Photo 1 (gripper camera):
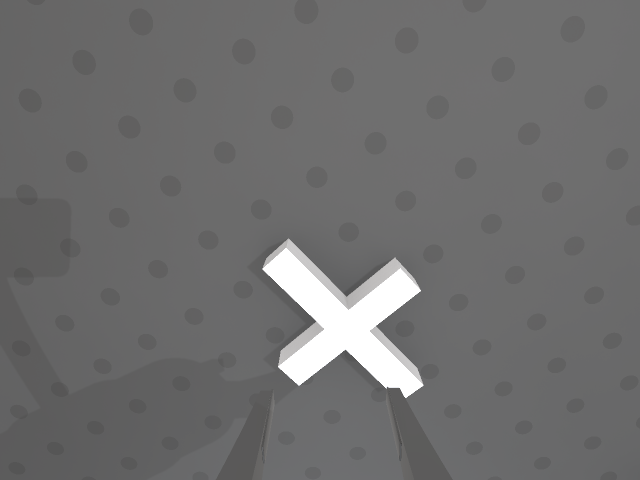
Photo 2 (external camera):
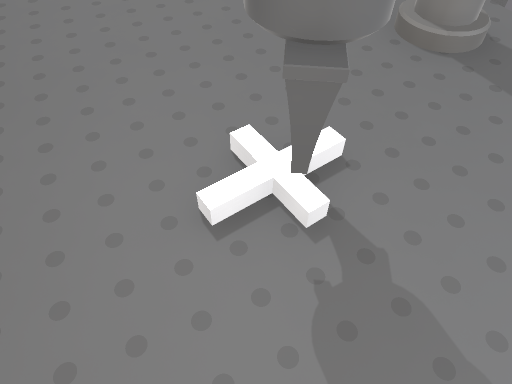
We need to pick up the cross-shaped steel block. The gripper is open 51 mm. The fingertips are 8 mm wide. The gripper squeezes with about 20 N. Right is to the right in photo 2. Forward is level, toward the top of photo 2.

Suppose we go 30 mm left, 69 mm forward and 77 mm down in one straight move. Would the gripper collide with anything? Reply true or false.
true
